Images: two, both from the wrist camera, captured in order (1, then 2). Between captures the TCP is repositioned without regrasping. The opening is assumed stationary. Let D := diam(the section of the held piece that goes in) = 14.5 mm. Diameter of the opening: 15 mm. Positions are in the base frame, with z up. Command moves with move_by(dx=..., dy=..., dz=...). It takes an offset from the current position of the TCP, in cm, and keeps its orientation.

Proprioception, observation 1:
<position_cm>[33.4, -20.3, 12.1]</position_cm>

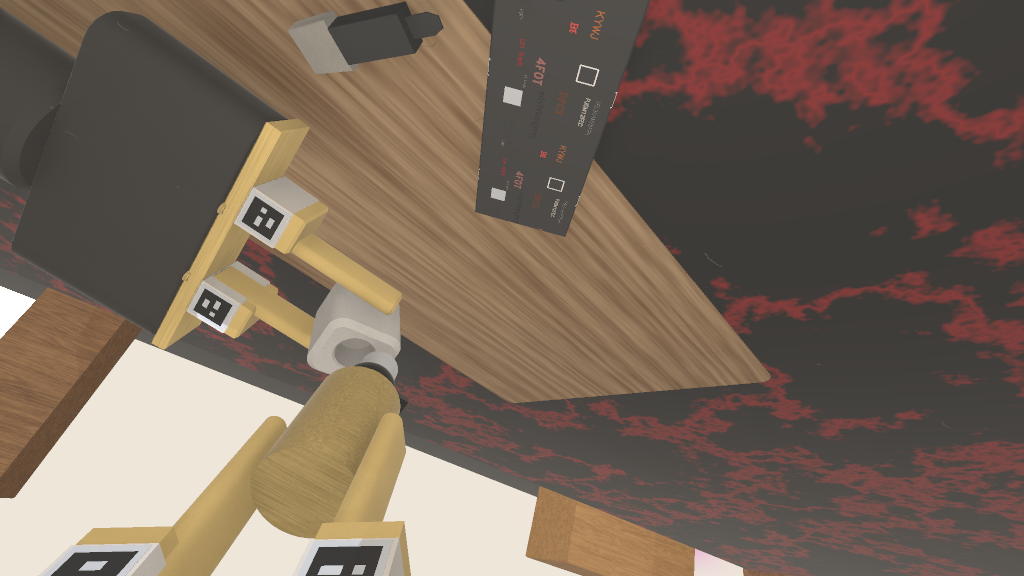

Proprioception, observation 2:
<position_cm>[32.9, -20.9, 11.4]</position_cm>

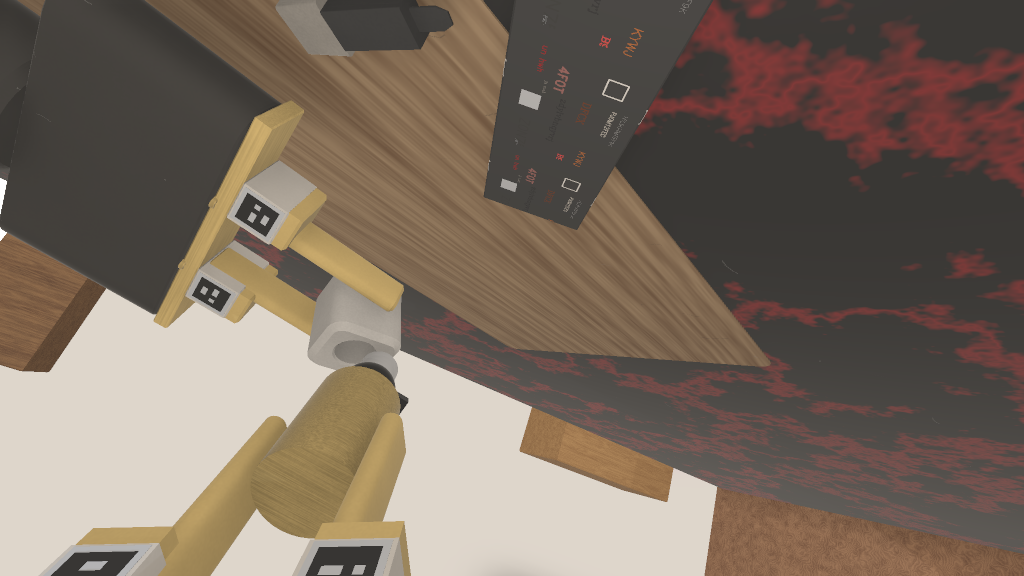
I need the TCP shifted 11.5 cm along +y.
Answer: move_by(dx=0.0, dy=11.5, dz=0.0)
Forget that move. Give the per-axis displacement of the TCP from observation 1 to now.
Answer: [-0.5, -0.6, -0.7]
